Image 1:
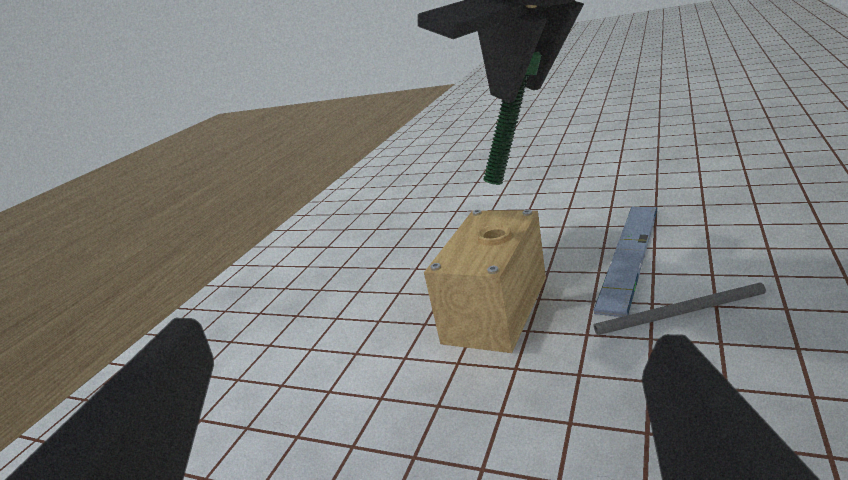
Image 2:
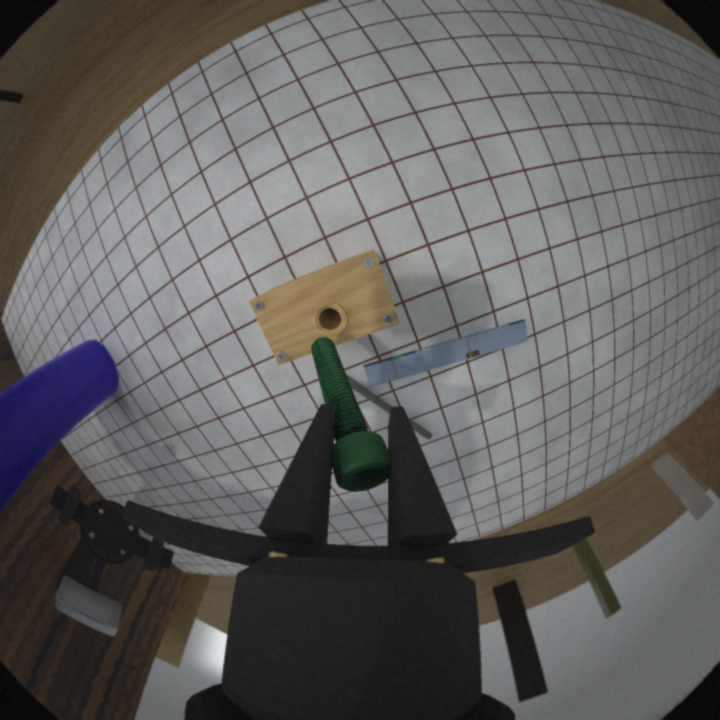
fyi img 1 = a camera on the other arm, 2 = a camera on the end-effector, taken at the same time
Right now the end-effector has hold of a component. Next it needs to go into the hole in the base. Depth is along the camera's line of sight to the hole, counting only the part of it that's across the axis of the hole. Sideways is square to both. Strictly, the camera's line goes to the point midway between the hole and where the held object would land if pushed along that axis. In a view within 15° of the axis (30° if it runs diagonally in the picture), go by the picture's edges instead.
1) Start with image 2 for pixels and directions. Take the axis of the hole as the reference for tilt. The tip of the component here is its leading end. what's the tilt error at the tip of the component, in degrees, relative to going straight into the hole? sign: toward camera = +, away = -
+5°
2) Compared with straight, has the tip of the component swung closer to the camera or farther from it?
closer
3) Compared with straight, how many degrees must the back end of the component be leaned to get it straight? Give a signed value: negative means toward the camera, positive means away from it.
-5°
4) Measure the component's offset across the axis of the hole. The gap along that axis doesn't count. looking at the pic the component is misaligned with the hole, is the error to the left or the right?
to the right
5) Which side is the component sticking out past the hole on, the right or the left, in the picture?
right
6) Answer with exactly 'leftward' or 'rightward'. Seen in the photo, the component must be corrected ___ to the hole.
leftward
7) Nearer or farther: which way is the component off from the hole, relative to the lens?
Farther
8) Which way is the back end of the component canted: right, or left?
It's canted right.
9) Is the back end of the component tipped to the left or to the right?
right
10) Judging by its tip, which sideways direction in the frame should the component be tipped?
Right
